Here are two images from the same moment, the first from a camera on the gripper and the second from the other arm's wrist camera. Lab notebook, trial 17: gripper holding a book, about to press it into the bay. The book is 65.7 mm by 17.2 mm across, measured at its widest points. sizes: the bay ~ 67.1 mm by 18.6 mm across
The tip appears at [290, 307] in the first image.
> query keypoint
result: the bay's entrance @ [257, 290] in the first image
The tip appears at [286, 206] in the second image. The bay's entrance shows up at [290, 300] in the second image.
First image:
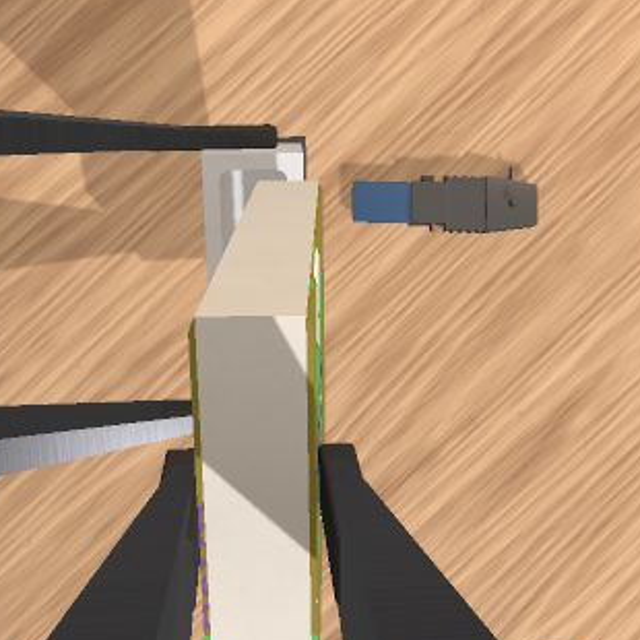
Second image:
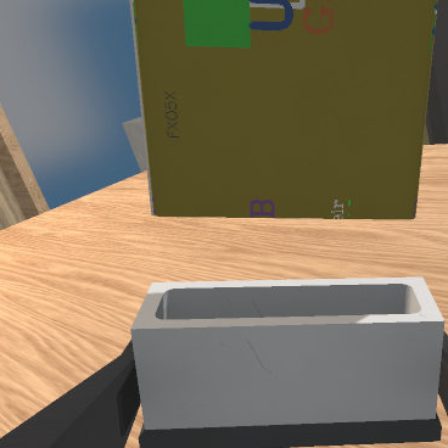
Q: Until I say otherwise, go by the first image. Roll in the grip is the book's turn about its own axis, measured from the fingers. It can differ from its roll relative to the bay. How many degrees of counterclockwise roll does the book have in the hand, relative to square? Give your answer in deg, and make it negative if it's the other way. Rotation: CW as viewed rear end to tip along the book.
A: 0
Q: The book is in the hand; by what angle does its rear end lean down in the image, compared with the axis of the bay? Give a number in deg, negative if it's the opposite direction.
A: 1
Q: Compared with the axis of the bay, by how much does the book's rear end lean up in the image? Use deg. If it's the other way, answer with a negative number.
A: -1
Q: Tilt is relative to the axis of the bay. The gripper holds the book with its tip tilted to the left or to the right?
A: The tip is tilted to the right.
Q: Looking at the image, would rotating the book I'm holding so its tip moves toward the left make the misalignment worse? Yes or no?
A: No
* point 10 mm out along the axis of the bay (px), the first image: [256, 298]
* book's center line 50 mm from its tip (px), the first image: [282, 366]
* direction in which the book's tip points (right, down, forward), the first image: [-0.03, -0.31, 0.95]
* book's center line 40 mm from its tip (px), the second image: [286, 41]
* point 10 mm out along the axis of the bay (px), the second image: [289, 265]
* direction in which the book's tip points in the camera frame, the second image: [-0.04, 0.89, 0.46]
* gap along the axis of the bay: 23 mm
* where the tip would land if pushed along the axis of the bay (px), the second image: [288, 286]
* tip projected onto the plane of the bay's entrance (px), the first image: [290, 288]
